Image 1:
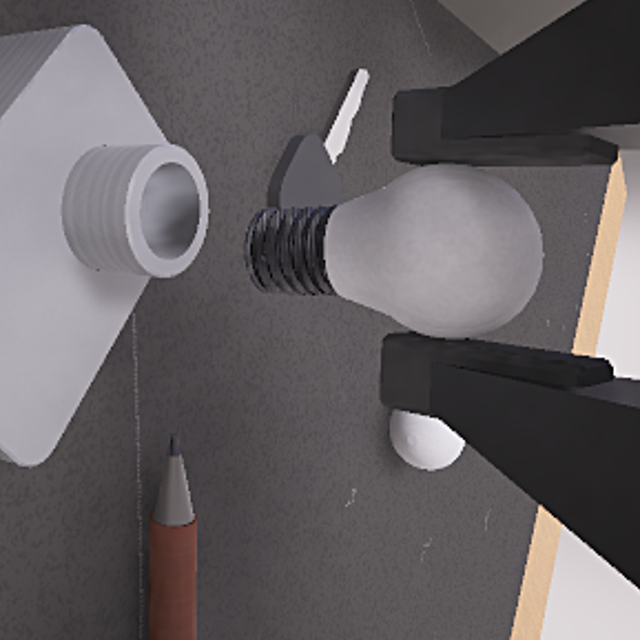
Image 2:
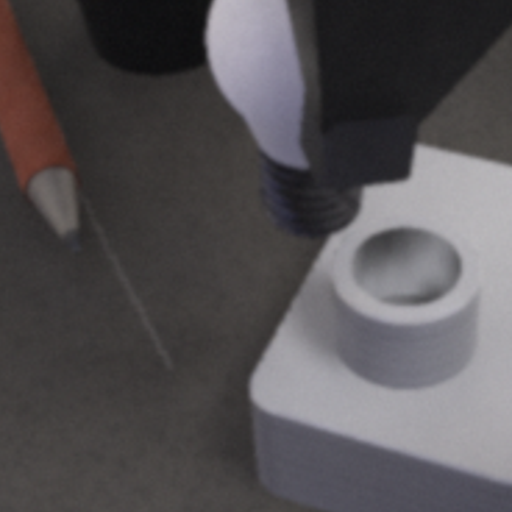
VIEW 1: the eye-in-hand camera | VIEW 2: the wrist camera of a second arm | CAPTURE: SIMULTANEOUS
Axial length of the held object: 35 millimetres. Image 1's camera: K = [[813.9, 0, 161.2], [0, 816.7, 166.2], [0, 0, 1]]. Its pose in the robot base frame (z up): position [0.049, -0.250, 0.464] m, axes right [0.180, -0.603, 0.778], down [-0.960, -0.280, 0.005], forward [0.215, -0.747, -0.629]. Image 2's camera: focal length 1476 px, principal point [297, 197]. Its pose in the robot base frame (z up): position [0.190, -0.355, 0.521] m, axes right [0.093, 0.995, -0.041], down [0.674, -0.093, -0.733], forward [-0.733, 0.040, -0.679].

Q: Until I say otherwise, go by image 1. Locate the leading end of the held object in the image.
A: [265, 250]

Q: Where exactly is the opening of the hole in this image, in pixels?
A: [171, 211]

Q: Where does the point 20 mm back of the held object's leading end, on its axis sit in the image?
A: [405, 250]

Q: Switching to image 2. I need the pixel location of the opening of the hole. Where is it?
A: [406, 265]

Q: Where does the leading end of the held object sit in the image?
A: [312, 203]

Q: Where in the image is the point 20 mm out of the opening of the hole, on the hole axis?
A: [407, 138]

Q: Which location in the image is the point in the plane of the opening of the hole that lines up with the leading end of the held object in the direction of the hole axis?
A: [314, 258]

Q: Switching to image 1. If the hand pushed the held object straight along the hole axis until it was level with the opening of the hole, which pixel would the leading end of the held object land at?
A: [212, 246]

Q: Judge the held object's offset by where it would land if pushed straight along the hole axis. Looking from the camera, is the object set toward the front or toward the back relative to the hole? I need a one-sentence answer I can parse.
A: It is set toward the back.

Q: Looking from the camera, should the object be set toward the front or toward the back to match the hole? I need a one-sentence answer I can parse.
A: It should be set toward the front.

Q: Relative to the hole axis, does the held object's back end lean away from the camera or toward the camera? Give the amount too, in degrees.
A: 0 degrees

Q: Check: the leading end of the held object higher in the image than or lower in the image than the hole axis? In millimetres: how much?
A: 4.6 mm lower

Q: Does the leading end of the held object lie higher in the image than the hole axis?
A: no

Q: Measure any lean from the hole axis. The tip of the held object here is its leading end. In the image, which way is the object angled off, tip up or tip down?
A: Tip down

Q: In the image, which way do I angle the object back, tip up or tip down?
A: Tip up

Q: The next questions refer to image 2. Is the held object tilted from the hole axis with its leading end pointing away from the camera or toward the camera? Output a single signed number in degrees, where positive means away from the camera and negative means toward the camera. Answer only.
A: 4
